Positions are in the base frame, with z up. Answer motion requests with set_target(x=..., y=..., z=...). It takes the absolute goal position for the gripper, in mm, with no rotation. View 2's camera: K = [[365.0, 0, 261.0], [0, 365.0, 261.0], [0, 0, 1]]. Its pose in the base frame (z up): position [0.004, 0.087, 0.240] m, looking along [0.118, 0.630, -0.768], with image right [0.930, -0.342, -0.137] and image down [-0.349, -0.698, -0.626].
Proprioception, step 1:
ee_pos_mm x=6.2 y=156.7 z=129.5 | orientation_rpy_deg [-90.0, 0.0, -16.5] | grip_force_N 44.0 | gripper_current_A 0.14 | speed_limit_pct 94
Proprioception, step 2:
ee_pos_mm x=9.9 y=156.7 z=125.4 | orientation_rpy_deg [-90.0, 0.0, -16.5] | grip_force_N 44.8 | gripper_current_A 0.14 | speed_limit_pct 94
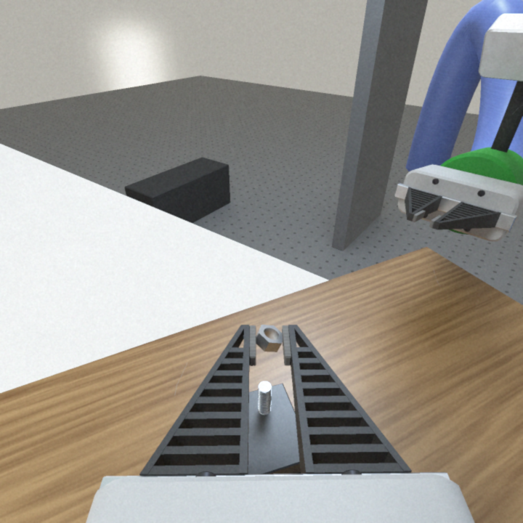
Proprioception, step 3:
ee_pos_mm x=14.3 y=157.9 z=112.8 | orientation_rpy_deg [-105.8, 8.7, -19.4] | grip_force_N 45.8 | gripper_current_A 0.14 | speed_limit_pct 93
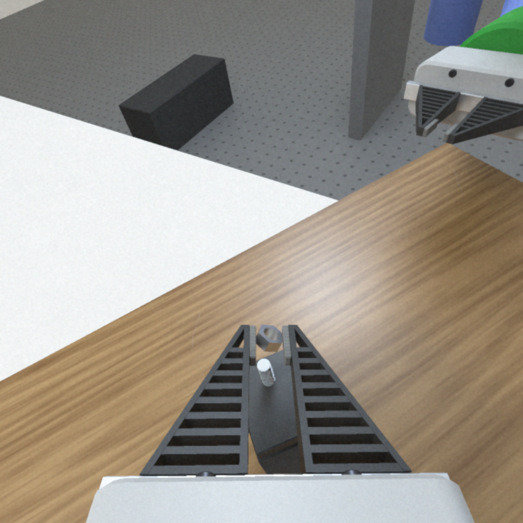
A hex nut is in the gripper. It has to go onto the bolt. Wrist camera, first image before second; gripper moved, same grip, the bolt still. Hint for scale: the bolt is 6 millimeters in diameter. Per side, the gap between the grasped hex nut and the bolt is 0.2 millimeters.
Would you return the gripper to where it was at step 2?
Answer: set_target(x=9.9, y=156.7, z=125.4)

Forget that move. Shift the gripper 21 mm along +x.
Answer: set_target(x=35.3, y=157.9, z=112.8)

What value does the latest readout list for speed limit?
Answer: 93%
